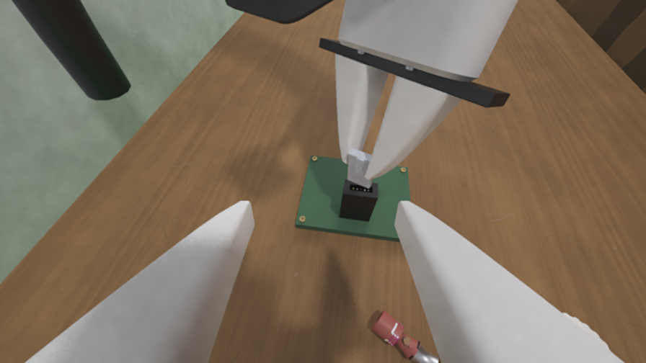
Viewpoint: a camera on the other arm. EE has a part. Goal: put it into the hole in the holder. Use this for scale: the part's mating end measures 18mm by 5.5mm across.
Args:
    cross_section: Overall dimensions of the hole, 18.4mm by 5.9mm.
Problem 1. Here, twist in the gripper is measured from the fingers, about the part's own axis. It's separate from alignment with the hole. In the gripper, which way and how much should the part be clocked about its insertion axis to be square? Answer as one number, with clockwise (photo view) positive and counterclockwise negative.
21.5°

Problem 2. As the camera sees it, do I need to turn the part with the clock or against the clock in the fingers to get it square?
with

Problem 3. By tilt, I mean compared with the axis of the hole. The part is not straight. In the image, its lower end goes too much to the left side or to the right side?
right

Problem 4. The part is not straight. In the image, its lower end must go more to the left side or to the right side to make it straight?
left

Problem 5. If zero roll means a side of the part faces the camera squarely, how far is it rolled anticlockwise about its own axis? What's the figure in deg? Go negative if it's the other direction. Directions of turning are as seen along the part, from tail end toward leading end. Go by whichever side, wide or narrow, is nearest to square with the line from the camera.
-19.8

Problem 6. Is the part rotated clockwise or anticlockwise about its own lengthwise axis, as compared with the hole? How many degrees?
Clockwise, 22.3°

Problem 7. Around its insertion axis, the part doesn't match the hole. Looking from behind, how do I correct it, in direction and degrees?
Counter-clockwise by 22.3°
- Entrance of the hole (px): (361, 188)
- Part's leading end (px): (359, 181)
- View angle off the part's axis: 37.5°
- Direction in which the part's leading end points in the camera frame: [0.04, 0.59, 0.81]
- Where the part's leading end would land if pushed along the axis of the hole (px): (357, 188)
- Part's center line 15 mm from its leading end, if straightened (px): (362, 169)
